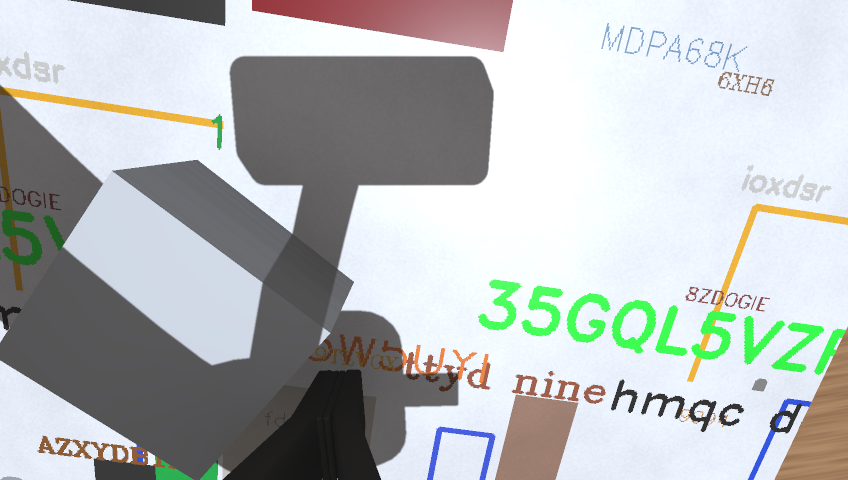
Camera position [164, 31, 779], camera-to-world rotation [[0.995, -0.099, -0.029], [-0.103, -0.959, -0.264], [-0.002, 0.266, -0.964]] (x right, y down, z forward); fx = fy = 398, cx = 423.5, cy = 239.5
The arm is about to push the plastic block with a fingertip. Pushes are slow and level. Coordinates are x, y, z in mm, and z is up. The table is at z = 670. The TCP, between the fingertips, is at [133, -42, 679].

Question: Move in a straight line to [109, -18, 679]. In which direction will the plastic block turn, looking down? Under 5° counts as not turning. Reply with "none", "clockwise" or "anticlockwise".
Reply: none

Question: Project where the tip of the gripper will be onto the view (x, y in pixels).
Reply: [245, 334]

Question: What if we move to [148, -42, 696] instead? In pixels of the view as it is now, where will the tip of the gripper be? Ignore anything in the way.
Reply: [388, 438]

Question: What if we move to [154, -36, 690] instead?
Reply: [411, 399]

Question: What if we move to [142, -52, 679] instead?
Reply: [379, 425]
